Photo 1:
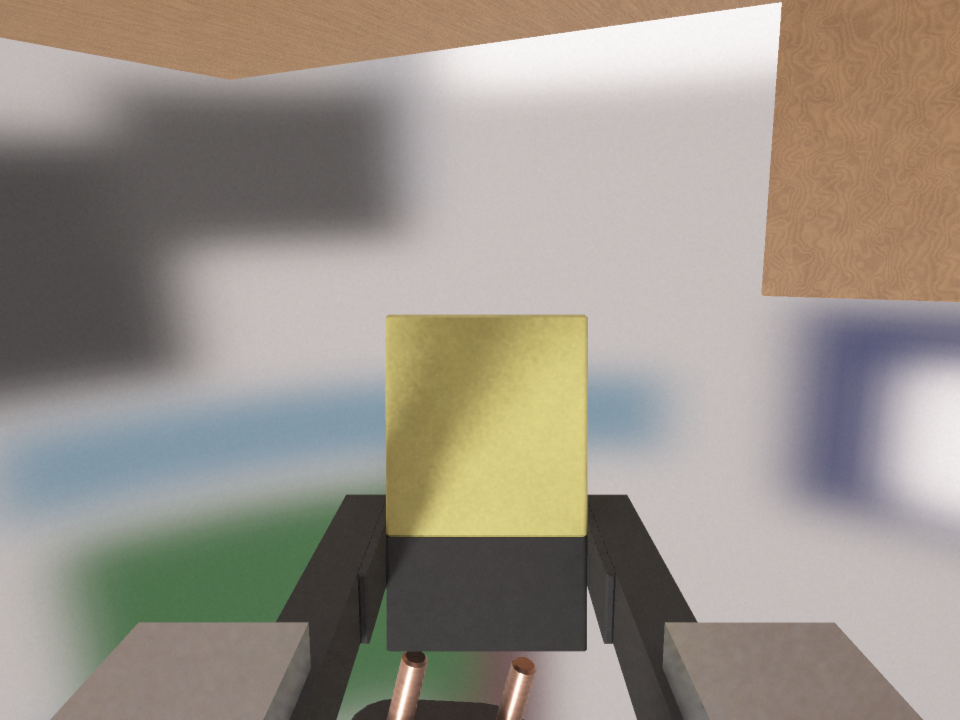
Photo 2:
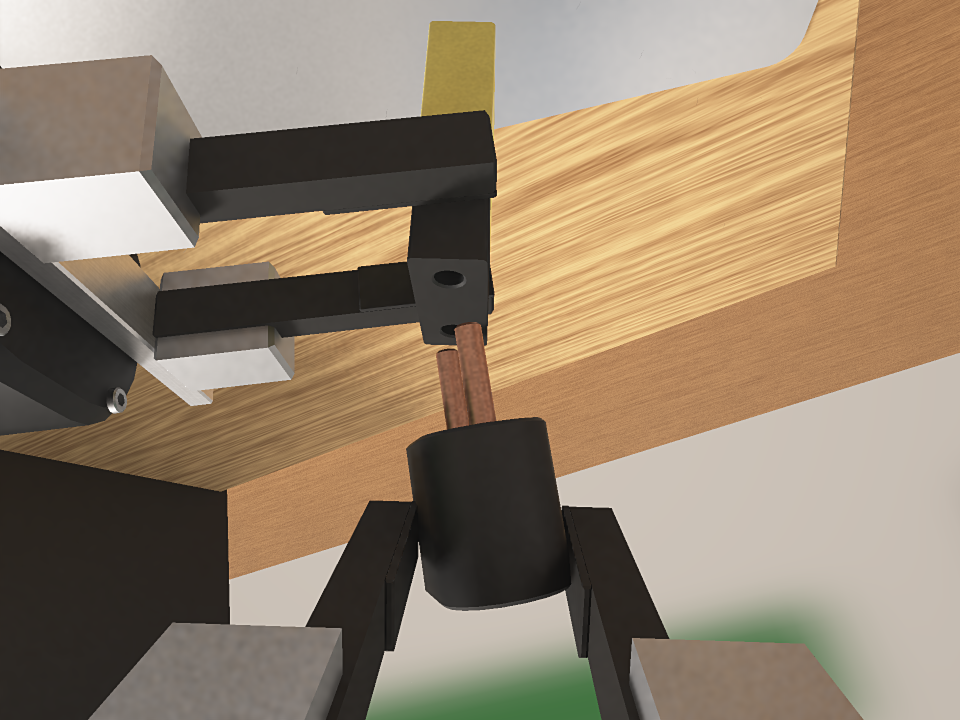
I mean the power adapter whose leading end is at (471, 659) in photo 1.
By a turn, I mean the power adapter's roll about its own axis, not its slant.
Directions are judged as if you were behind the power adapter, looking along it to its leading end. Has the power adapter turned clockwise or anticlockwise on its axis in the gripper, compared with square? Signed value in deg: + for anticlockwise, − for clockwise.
-14

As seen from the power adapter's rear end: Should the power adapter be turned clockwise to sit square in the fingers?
No

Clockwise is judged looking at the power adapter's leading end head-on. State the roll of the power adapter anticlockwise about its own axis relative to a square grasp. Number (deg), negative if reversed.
14
